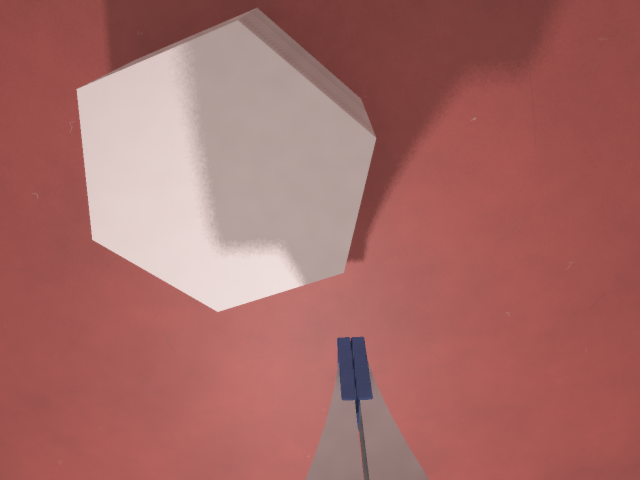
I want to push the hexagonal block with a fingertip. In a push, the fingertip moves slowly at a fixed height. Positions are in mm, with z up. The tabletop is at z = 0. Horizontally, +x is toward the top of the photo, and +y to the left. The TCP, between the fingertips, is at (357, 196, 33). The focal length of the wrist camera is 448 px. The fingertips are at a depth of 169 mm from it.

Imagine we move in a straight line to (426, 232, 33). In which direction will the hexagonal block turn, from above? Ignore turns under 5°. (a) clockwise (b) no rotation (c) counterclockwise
b

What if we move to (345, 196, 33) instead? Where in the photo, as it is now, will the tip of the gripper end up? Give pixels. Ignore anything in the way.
(349, 374)

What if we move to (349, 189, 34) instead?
(368, 370)

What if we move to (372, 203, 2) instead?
(328, 273)

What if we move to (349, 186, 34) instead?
(376, 369)

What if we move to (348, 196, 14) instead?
(346, 335)
